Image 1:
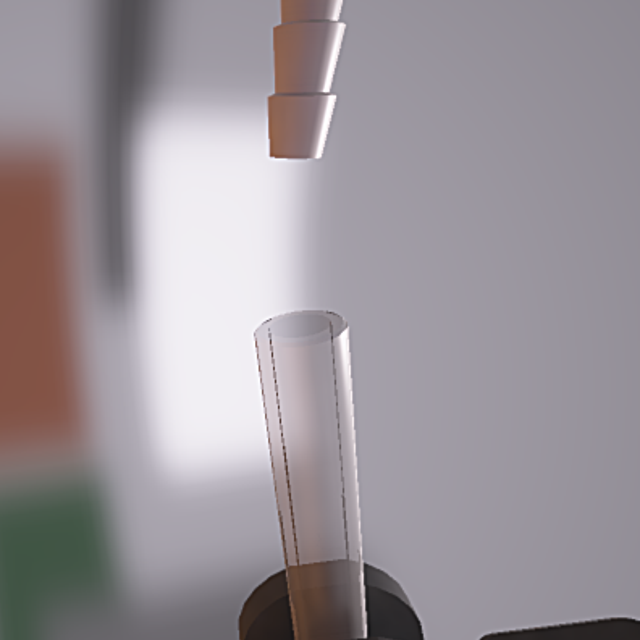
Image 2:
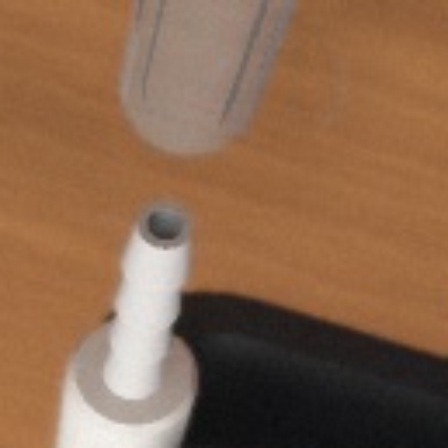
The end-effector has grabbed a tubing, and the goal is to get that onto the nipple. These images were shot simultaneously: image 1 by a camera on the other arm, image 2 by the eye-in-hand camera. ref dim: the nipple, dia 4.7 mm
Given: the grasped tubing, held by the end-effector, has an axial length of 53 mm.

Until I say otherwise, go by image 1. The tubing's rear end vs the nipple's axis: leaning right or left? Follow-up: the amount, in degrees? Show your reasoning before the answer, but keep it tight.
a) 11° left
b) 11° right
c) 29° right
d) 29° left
Leading end at (299, 325)
30 mm back along its center line: (325, 590)
If it were straight, that would be at (266, 593)
The difference has a component of 58.9 px right
At about 9.99 px/mm, that's 58.9 / 9.99 = 5.9 mm
Its rear end leans asin(5.9 / 30) = 11° that way, so its leading end points left
Final answer: b

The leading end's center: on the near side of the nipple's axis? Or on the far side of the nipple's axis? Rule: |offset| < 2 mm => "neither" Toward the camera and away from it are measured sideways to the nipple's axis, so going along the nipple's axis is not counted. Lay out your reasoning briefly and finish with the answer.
Image 1: leading end at (299, 325), nipple at (294, 156)
Image 2: leading end at (188, 89), nipple at (165, 224)
Let g be the gap along the axis, d the offset away from image 1's camera, and s the offset to the right in image 1
s ≈ 1.8 mm
In image 1 it looks 13.2 mm out along the axis: 1.0 g - 0.08 d = 13.2
In image 2 it looks -0.3 mm across the axis (right is positive): -0.89 d + 0.45 s = -0.3
Solving: g = 13.3 mm, d = 1.2 mm
Final answer: neither
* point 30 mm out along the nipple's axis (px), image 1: (259, 494)
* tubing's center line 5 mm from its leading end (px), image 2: (205, 29)
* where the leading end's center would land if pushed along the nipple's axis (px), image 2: (154, 251)
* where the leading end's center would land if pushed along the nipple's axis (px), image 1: (320, 155)

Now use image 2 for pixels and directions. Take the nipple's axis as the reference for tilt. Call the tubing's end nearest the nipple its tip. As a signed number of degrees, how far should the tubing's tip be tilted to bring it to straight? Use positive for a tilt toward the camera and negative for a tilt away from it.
+11°

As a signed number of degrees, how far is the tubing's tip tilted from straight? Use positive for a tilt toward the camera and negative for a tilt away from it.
-11°
